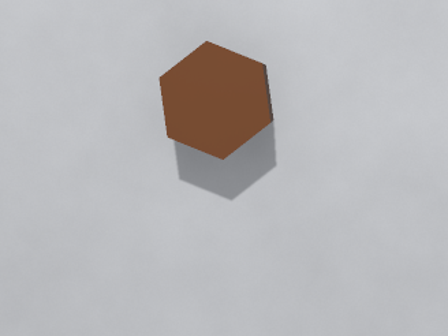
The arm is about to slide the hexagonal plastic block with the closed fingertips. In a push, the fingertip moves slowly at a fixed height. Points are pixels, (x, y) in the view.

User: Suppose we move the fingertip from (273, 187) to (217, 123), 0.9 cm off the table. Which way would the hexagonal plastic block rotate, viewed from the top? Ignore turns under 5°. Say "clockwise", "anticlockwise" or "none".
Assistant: clockwise
